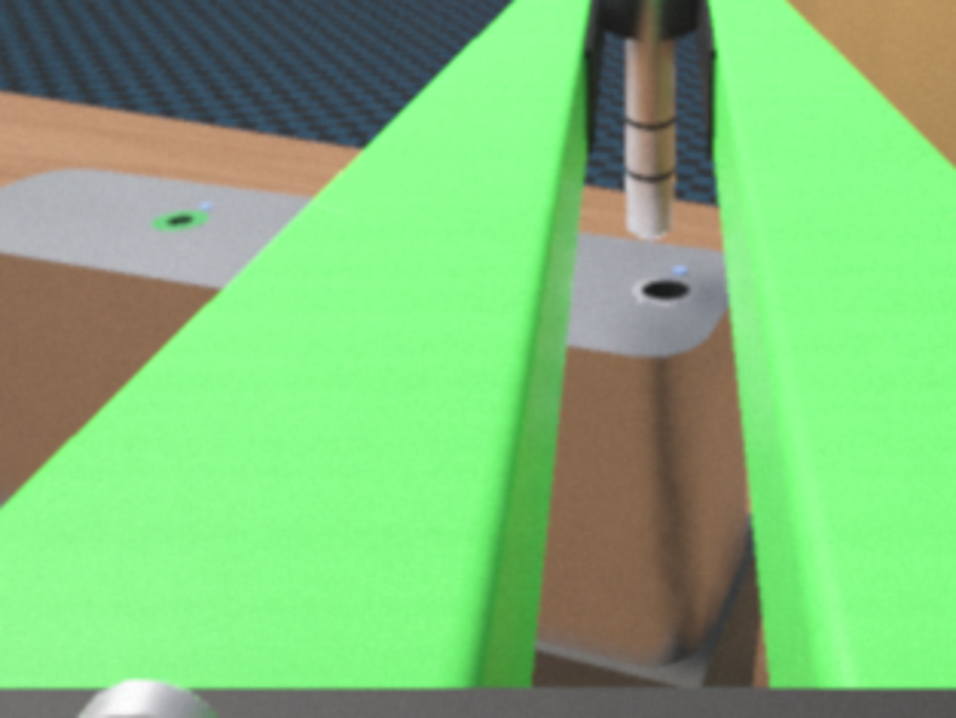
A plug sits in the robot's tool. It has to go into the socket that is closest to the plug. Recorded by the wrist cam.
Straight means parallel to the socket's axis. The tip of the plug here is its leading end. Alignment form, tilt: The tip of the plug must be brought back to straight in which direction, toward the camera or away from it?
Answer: The tip must be brought back 8° toward the camera.

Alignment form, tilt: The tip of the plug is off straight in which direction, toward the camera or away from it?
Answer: The tip is off straight by 8° away from the camera.

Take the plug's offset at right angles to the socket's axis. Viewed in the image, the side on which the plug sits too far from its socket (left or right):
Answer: Left

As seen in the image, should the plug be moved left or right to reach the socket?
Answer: Right

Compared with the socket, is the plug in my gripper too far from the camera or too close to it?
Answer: It's too far from the camera.

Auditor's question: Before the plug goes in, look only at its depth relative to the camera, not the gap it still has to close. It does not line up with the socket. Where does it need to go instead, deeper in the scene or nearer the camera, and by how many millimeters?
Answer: Nearer the camera, 3 mm
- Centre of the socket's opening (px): [665, 290]
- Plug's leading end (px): [650, 230]
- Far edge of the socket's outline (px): [665, 280]
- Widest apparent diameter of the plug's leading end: 33 px
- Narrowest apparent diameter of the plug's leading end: 17 px
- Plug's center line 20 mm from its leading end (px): [650, 95]
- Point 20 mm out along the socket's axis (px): [664, 147]
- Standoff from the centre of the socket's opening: 0.007 m
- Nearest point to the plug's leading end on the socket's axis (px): [665, 238]
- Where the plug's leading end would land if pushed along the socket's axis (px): [650, 281]
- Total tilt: 8°
